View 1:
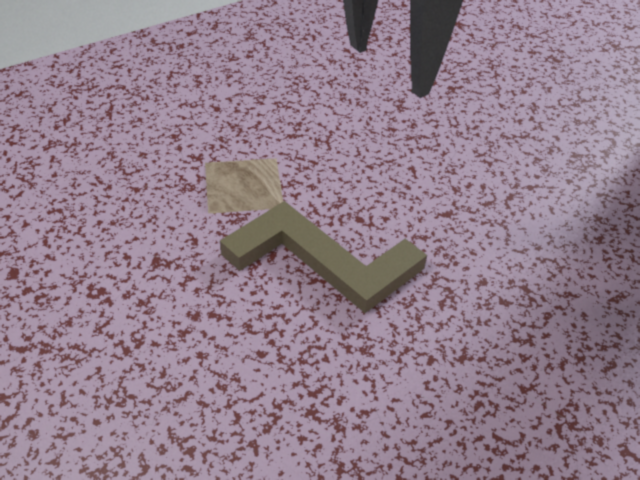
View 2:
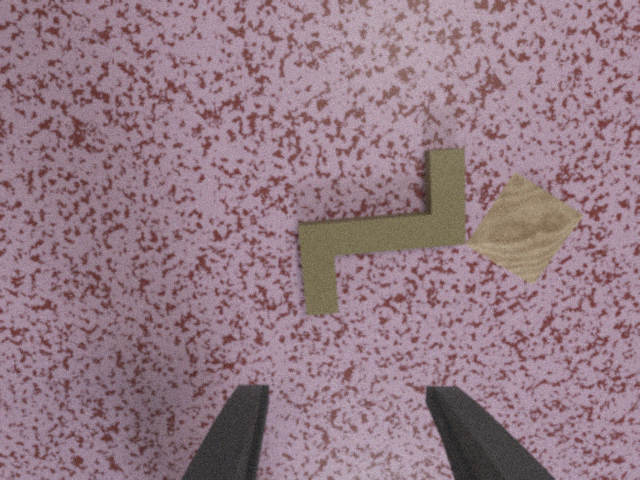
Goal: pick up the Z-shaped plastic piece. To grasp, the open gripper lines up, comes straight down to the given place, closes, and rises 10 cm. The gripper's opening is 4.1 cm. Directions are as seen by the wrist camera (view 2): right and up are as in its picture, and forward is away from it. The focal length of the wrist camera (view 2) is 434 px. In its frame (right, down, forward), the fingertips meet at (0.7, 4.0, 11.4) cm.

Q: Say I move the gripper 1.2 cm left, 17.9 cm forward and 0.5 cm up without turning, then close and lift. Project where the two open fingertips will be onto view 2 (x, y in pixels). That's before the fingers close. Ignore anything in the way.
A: (282, 291) and (343, 292)

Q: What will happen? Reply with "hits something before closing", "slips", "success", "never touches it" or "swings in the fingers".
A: success

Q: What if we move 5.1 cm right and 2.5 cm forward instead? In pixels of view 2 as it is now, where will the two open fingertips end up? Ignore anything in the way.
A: (437, 365) and (564, 366)

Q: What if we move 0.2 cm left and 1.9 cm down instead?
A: (263, 466) and (419, 466)

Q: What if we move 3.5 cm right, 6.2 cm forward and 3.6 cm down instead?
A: (374, 428) and (474, 429)

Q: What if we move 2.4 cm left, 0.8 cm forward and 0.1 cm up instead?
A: (187, 378) and (333, 379)

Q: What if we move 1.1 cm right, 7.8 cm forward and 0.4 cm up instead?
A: (315, 320) and (408, 321)

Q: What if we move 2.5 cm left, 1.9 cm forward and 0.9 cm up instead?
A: (195, 339) and (329, 340)

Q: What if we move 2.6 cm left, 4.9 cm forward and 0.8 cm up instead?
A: (216, 324) and (325, 325)

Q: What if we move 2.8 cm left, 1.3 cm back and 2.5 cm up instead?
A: (142, 305) and (319, 307)
